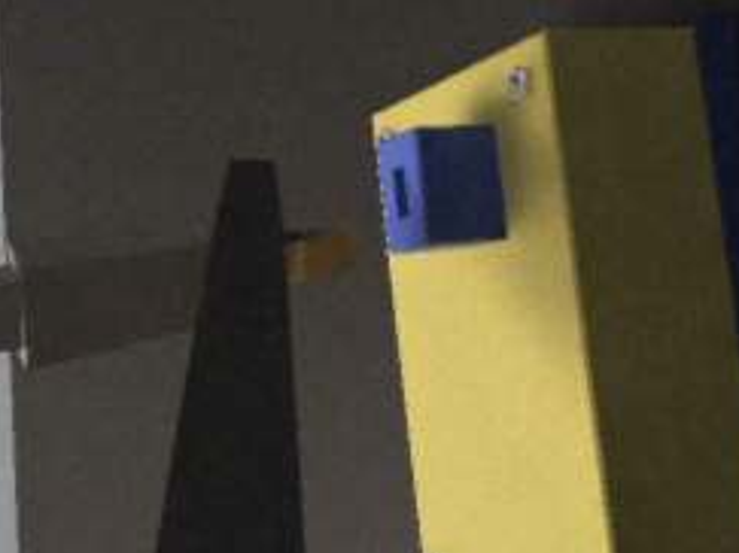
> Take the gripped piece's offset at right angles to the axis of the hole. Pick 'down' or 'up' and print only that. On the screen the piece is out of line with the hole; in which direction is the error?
down

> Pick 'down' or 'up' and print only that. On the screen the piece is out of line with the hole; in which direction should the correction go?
up

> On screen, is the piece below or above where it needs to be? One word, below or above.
below

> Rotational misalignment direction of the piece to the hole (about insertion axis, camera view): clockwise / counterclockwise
clockwise

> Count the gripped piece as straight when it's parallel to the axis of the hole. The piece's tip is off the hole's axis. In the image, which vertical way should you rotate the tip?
Down

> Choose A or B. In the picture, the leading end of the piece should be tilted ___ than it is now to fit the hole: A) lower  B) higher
A
